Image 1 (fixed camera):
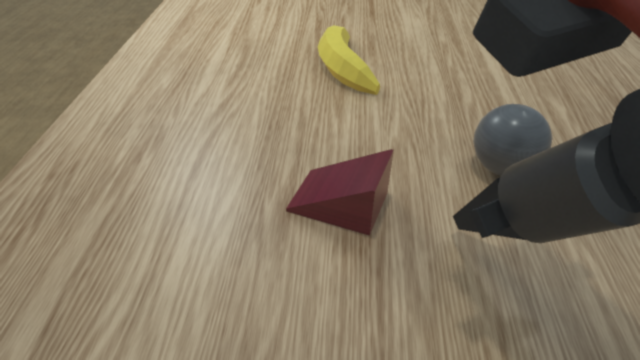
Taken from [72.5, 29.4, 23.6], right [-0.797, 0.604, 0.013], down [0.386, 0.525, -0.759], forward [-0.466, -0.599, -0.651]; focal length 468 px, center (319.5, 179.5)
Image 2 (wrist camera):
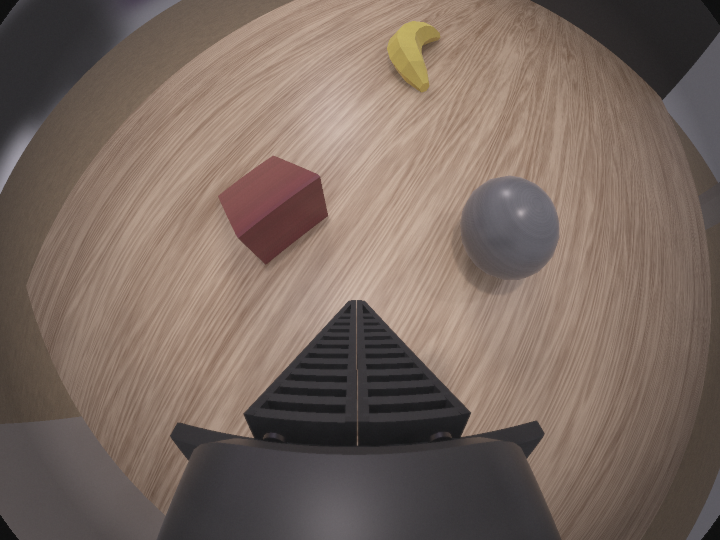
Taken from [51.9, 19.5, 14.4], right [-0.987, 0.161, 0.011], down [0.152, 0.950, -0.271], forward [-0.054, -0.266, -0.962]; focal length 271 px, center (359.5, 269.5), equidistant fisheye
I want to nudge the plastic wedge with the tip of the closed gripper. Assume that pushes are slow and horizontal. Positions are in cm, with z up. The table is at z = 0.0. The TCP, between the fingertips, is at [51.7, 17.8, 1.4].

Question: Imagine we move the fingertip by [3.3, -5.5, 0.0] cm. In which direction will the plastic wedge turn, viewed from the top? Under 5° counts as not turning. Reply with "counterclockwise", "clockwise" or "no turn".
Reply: no turn
